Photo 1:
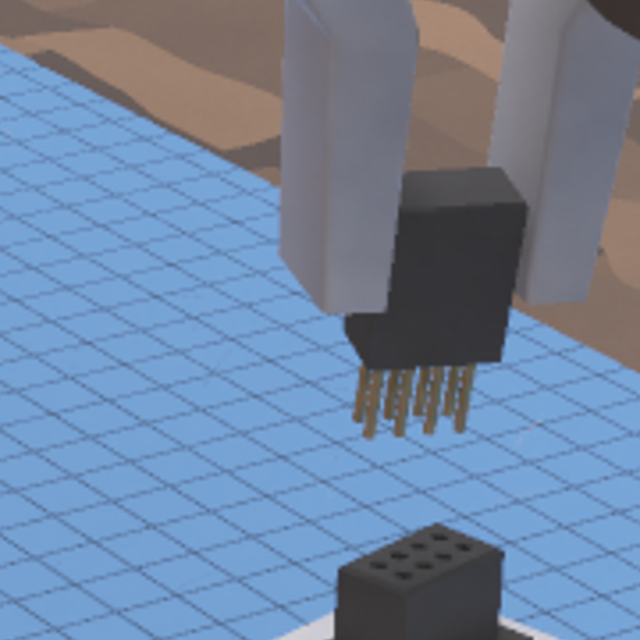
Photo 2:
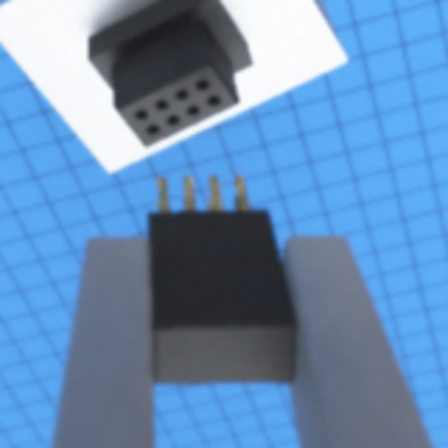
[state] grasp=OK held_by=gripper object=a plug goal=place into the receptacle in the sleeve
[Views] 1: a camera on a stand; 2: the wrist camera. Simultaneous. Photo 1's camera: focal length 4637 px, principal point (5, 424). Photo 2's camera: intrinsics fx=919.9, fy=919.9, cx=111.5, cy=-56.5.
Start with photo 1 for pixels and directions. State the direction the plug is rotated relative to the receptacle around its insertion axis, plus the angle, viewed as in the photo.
clockwise, 30.0°

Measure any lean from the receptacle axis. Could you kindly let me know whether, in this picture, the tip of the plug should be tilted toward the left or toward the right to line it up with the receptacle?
The tip should be tilted toward the right.

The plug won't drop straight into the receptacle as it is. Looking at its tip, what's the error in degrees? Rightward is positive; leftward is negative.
-5.0°

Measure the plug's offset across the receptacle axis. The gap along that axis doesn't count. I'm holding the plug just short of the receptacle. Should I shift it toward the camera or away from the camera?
I should shift it toward the camera.

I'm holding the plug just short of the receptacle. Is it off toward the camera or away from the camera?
It's off away from the camera.

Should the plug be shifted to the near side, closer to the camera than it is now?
Yes

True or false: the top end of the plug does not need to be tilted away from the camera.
False

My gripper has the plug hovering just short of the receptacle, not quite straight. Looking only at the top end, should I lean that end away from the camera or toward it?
Away from the camera.

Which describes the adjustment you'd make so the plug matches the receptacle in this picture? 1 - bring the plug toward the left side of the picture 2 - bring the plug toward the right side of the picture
2

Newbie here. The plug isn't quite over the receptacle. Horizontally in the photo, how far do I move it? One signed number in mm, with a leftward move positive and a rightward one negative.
-1.7 mm

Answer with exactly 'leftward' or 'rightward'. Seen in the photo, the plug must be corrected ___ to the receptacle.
rightward
